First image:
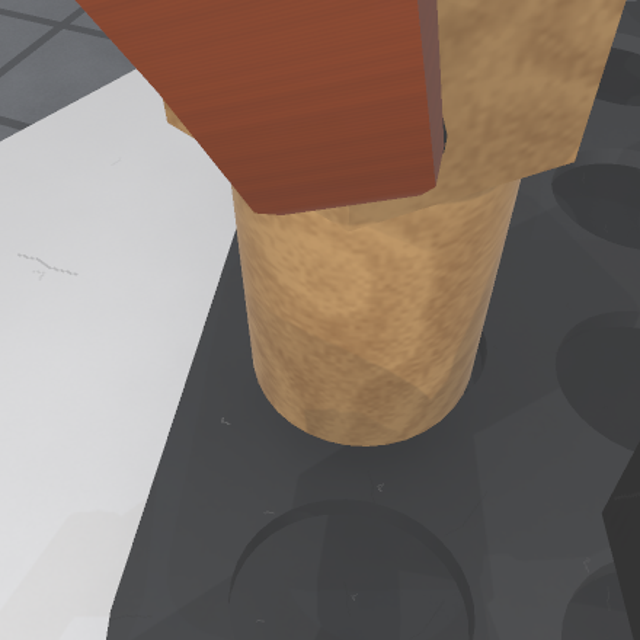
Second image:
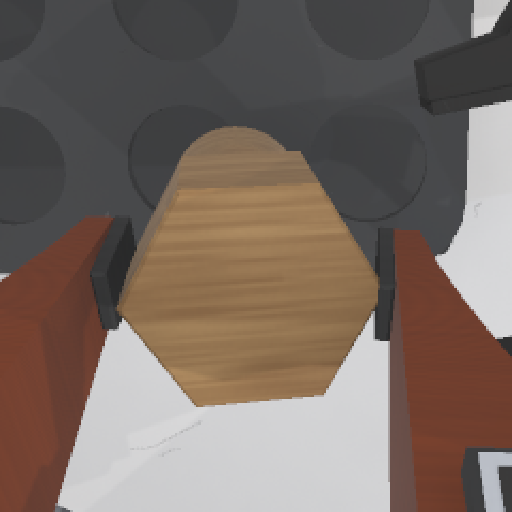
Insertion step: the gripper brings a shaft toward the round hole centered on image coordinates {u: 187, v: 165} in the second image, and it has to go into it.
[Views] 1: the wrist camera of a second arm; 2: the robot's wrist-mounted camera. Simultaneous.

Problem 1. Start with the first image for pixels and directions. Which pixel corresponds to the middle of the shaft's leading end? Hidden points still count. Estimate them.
(362, 348)

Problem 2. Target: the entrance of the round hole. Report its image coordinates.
(389, 337)

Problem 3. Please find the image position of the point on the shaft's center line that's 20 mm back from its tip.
(368, 241)

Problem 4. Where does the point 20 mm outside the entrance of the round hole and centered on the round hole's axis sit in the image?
(412, 223)

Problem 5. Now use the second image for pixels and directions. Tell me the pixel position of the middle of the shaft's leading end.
(237, 188)

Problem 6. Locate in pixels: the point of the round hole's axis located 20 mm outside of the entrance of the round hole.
(165, 179)

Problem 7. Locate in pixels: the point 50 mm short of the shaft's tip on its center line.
(249, 264)

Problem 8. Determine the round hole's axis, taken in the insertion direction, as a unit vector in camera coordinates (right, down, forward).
[-0.01, -0.29, 0.96]

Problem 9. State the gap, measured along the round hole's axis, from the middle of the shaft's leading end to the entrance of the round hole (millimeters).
10 mm

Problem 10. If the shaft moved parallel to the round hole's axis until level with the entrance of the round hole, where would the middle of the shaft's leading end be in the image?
(244, 180)

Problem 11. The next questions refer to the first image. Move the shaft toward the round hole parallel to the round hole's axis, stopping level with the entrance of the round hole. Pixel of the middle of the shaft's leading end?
(352, 402)

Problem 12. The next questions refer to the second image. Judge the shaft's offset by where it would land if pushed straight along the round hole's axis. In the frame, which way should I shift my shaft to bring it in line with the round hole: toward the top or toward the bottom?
top

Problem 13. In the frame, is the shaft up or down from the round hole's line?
It's down from the line in the frame.

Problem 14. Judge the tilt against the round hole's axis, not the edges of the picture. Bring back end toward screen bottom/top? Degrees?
Toward screen top, 4°

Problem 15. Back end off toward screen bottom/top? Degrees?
Toward screen bottom, 4°

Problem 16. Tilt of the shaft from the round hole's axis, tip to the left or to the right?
left

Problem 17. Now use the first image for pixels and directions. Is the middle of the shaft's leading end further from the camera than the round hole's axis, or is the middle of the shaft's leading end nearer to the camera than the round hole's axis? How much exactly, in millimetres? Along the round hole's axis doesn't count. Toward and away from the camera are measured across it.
nearer, 13 mm

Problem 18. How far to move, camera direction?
13 mm away from the camera.
